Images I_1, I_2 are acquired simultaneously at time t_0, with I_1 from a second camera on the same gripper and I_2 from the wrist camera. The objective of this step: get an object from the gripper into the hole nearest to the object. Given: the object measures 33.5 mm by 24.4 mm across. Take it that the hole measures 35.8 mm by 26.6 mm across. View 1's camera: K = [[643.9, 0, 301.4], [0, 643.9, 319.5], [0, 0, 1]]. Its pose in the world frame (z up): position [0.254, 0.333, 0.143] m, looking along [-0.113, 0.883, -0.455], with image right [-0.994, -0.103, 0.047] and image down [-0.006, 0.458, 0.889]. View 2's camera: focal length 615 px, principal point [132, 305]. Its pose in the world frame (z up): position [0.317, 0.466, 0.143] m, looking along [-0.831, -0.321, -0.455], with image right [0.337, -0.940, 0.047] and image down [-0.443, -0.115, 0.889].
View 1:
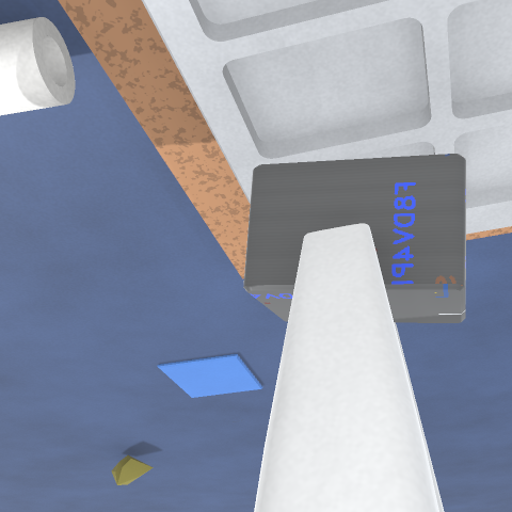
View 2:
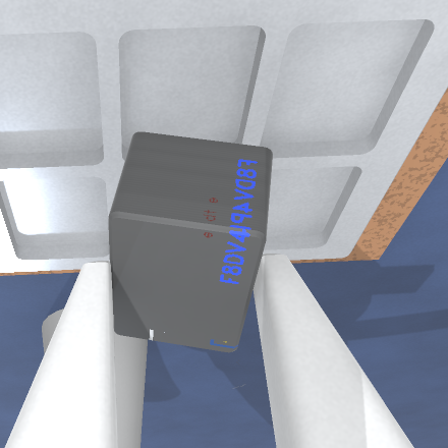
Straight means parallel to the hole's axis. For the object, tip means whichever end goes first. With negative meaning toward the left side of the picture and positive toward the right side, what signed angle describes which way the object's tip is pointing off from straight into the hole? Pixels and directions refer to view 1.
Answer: +8°

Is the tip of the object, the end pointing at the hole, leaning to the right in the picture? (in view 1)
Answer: Yes

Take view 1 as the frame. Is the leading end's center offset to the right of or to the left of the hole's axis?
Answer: right

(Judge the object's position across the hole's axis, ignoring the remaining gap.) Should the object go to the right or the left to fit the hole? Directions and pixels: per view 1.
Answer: It should go to the left.

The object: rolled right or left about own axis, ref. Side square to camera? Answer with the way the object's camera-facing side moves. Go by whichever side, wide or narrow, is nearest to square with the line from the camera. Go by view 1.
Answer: left

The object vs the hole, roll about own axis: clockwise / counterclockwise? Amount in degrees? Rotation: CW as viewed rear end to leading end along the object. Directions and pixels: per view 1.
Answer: 0 deg

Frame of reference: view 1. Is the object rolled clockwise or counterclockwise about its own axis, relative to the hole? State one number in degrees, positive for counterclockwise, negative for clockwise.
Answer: 0

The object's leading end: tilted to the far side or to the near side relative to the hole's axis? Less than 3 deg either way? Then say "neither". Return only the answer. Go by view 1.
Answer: near side

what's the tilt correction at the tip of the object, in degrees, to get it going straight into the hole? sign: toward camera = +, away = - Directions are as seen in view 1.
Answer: -14°
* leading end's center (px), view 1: [365, 189]
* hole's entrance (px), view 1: [332, 96]
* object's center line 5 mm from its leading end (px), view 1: [364, 216]
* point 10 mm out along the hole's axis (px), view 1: [335, 136]
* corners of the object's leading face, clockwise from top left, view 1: [255, 164], [461, 153], [462, 210], [292, 216]
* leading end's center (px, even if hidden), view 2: [194, 208]
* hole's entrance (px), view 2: [186, 103]
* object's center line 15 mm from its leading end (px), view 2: [183, 266]
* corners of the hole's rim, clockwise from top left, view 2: [118, 30], [268, 24], [238, 159], [122, 164]
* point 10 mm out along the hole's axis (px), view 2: [190, 141]
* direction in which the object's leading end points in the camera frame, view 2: [0.19, -0.79, 0.59]
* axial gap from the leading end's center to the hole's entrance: 22.9 mm
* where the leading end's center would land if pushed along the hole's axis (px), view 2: [184, 118]
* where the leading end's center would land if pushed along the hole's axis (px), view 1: [354, 92]

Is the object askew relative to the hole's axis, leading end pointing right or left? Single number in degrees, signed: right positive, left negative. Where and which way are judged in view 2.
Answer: 12
